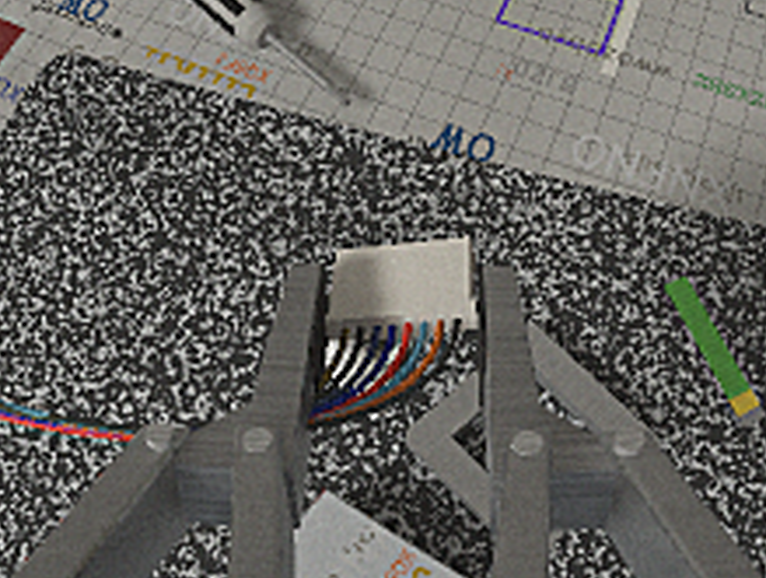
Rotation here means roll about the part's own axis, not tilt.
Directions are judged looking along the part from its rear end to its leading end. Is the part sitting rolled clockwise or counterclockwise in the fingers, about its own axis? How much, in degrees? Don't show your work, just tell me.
counterclockwise, 9.3 degrees

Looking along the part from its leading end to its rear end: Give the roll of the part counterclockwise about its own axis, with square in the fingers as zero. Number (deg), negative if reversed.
-9.3

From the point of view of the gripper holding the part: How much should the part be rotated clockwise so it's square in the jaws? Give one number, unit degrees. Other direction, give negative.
9.3

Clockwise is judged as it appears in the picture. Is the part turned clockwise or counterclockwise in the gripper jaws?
counterclockwise
